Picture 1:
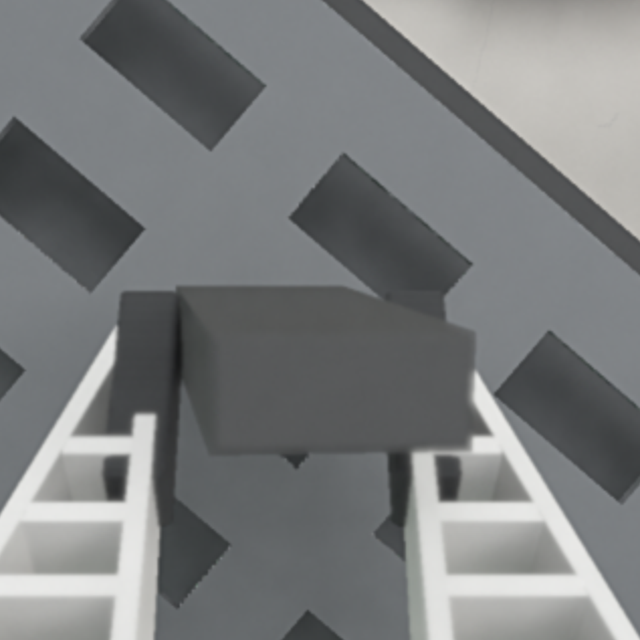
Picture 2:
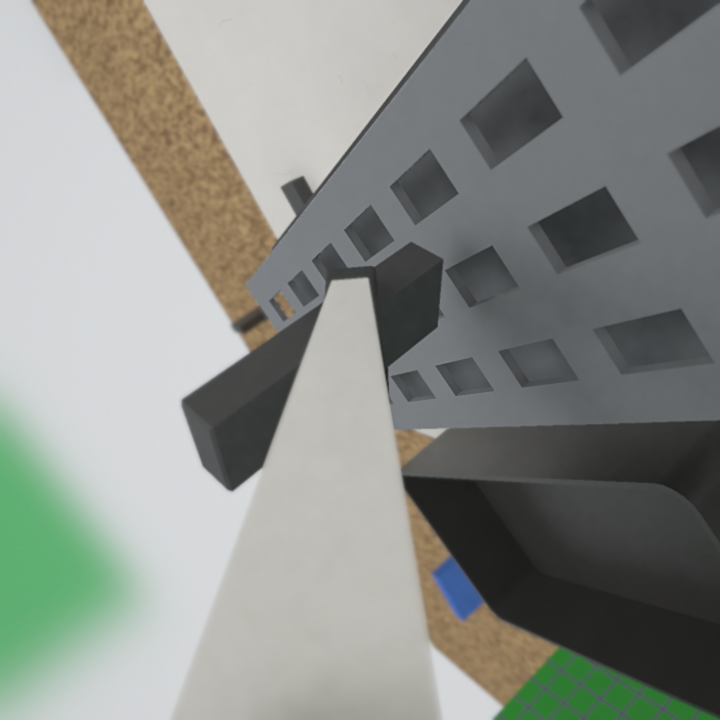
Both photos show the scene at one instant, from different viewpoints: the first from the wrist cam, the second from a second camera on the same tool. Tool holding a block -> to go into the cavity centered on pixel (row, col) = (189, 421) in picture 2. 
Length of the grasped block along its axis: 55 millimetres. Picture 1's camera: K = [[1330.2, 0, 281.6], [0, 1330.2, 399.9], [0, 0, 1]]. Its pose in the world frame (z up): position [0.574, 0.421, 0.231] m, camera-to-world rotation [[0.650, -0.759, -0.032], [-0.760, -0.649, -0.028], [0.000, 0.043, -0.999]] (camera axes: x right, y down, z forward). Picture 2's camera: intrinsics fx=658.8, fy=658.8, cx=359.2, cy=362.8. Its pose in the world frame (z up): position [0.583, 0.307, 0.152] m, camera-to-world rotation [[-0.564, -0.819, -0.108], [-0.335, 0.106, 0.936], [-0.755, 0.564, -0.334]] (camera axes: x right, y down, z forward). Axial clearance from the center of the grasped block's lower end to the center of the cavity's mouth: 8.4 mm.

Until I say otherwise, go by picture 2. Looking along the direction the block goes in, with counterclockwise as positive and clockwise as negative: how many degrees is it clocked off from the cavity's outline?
41°
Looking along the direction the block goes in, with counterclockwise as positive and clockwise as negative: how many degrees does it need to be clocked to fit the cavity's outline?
-41°
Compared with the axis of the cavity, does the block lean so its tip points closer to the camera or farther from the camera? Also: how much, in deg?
9 deg farther
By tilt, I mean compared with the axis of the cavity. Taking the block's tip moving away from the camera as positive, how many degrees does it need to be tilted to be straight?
-9°
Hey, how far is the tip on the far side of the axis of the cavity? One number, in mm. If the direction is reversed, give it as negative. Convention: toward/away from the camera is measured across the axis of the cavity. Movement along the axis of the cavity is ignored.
4.3
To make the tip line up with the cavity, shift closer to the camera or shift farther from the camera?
closer
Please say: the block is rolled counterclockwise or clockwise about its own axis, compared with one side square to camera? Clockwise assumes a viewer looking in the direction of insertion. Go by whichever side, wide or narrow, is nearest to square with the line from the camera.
counterclockwise
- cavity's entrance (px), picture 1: (380, 240)
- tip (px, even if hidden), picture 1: (258, 323)
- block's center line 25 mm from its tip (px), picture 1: (288, 347)
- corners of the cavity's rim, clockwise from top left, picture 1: (343, 151), (473, 264), (417, 329), (287, 217)
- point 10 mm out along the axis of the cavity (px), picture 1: (387, 233)
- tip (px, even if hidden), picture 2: (426, 284)
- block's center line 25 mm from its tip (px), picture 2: (337, 350)
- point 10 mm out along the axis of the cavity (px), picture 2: (383, 214)
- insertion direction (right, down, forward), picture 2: [0.76, -0.56, 0.33]
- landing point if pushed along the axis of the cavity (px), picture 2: (456, 263)
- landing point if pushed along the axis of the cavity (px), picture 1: (260, 324)
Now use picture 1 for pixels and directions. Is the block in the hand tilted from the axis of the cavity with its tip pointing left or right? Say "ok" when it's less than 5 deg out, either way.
left
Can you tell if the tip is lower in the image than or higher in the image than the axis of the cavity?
lower
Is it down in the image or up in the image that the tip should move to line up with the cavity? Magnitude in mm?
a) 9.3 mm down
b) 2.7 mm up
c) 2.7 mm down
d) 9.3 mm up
d
